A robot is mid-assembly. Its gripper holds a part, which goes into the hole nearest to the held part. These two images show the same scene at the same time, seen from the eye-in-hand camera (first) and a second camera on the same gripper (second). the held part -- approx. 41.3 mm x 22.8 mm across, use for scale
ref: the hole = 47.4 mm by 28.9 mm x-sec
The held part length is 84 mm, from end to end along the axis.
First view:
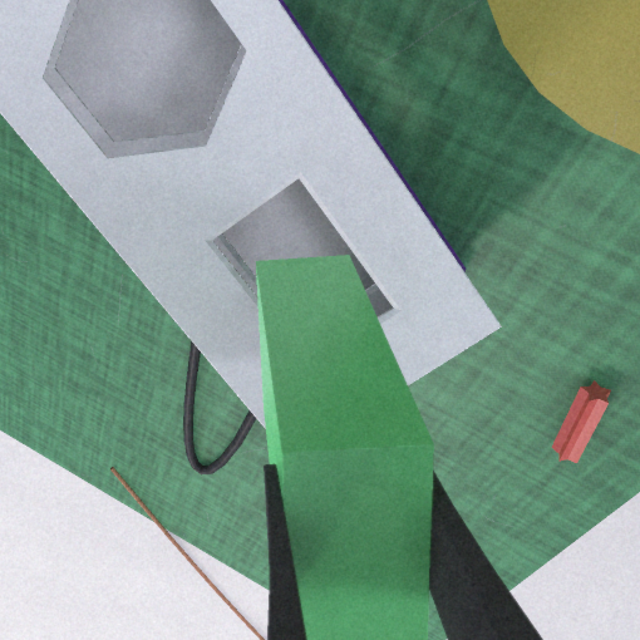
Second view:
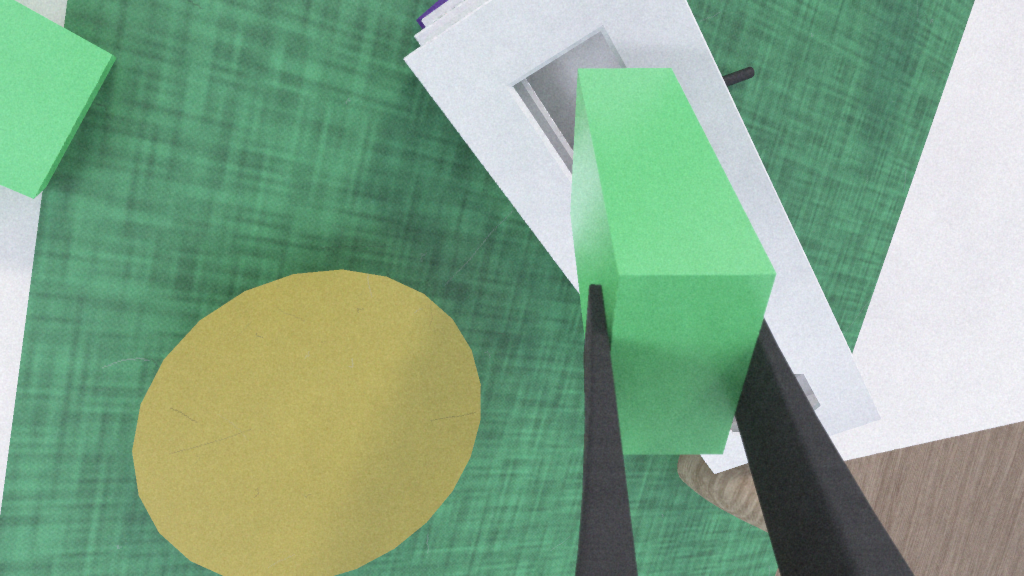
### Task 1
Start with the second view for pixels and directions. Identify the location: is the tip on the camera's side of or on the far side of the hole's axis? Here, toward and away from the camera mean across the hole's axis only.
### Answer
camera's side

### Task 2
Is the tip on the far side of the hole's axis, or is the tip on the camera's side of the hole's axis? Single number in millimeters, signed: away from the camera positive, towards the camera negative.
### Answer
-5.1

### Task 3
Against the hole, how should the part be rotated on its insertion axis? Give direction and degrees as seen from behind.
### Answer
Anticlockwise 33°

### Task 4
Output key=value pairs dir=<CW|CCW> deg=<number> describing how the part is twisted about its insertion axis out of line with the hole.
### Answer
dir=CW deg=33

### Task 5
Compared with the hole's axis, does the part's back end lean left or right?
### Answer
right

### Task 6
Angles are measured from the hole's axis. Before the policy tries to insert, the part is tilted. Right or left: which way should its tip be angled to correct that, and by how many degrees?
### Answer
Right, 2 degrees

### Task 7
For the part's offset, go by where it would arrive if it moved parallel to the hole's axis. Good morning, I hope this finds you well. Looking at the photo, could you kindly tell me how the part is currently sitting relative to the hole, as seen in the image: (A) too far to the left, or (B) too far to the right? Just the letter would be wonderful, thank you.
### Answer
B

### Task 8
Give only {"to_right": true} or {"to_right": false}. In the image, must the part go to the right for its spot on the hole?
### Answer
{"to_right": false}
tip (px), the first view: (304, 334)
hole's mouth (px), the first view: (304, 276)
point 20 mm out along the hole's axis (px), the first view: (314, 304)
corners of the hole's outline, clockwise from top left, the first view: (212, 241), (299, 179), (394, 309), (309, 365)
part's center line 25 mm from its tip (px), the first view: (316, 381)
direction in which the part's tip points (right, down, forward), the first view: [0.03, -0.37, 0.93]
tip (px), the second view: (616, 146)
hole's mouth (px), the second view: (596, 127)
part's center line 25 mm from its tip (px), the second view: (629, 194)
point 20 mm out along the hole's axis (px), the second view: (601, 159)
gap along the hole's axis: 24.4 mm
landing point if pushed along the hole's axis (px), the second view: (609, 108)
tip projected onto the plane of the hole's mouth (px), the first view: (293, 297)
